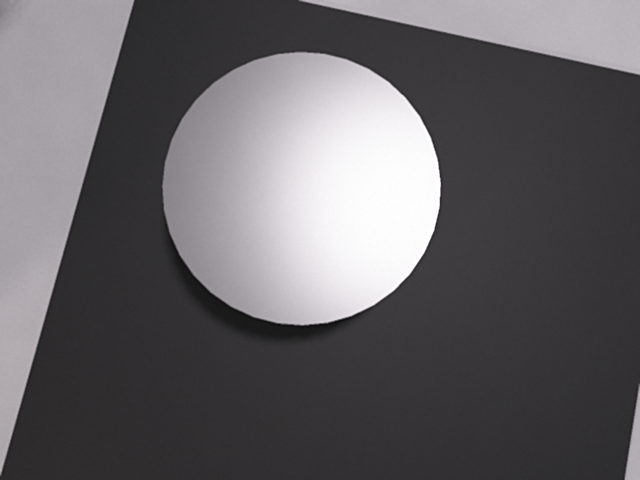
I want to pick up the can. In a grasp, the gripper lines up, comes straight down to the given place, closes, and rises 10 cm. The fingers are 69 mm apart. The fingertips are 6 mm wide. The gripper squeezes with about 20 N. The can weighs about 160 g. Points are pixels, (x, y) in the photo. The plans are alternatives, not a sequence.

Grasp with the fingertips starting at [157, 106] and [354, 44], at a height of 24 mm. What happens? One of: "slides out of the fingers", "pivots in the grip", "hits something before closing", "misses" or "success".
slides out of the fingers

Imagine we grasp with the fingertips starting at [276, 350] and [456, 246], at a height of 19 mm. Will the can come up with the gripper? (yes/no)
no
